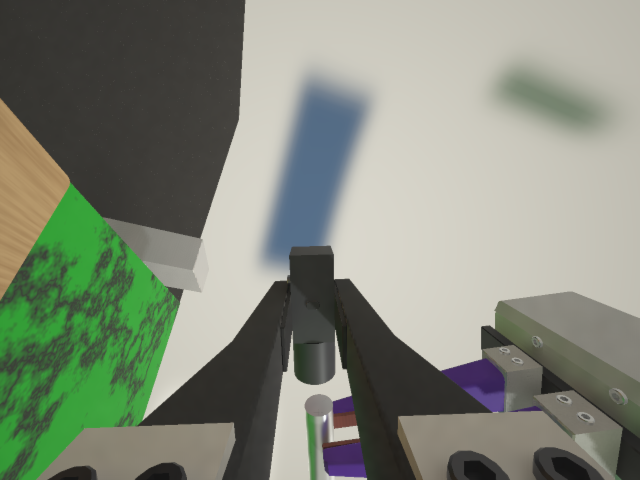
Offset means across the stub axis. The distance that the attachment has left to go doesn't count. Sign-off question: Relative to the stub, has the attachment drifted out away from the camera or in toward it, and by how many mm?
In toward the camera, 4.2 mm

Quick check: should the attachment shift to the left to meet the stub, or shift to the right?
It should shift to the right.
